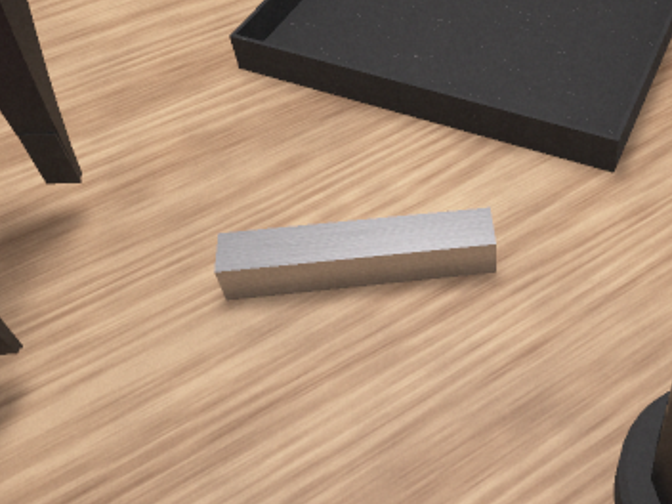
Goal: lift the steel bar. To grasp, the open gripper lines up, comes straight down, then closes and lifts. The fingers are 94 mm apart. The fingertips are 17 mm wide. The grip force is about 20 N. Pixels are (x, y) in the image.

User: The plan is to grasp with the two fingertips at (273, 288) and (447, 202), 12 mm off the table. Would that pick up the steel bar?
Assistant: No
